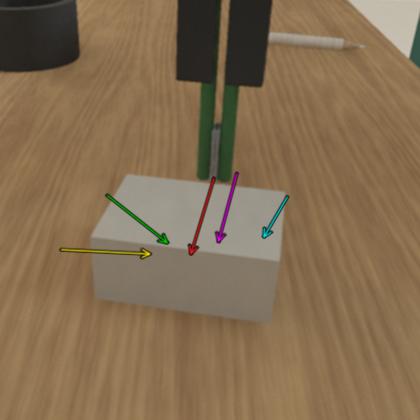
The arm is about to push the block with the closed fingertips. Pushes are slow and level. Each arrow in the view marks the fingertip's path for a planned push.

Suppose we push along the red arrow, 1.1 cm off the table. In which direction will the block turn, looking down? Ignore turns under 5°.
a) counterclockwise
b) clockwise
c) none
c
